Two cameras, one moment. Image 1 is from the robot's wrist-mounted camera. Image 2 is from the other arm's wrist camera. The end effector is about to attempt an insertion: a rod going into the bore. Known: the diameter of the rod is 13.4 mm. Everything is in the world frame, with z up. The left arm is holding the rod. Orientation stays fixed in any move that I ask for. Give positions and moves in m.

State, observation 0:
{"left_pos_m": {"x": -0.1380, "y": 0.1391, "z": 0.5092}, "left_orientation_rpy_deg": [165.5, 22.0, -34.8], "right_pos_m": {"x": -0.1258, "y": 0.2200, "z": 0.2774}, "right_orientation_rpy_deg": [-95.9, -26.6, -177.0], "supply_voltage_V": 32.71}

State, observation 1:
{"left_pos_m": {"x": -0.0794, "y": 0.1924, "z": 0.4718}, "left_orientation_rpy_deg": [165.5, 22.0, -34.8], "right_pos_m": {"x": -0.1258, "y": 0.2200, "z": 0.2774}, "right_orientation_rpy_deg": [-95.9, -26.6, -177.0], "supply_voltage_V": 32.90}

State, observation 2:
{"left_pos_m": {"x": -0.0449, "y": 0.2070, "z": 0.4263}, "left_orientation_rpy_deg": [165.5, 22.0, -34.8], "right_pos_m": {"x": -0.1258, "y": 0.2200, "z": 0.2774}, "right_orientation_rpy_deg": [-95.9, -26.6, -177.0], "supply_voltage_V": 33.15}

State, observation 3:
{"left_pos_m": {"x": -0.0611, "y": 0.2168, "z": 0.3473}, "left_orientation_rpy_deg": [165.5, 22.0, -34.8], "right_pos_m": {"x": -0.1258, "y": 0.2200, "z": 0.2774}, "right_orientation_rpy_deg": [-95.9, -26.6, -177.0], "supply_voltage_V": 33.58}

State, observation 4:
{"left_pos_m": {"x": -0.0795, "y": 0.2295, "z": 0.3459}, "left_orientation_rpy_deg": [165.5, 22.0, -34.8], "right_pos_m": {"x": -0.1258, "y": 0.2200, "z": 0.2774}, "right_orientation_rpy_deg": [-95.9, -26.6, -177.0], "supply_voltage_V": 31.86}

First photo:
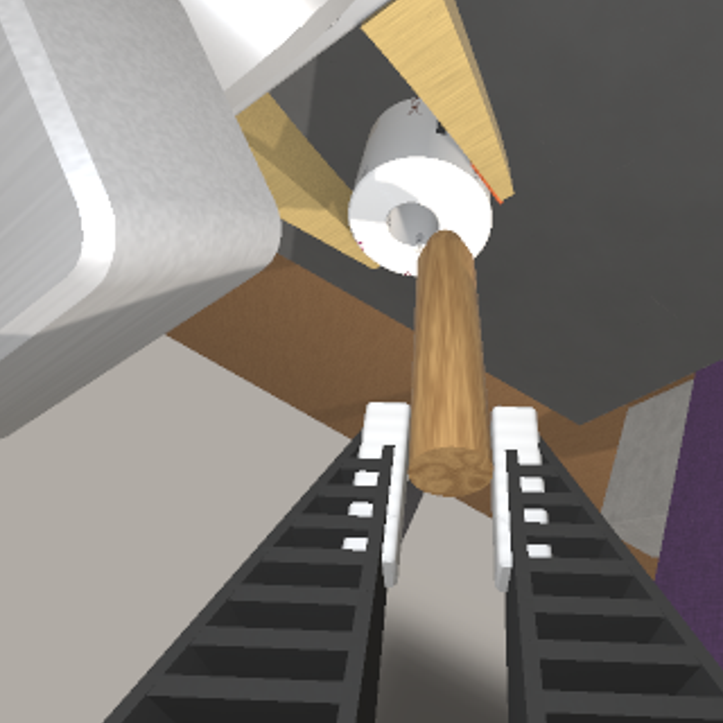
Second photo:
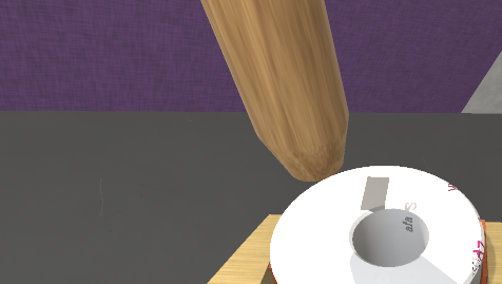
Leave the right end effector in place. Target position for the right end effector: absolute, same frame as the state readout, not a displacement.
{"x": -0.1258, "y": 0.2200, "z": 0.2774}
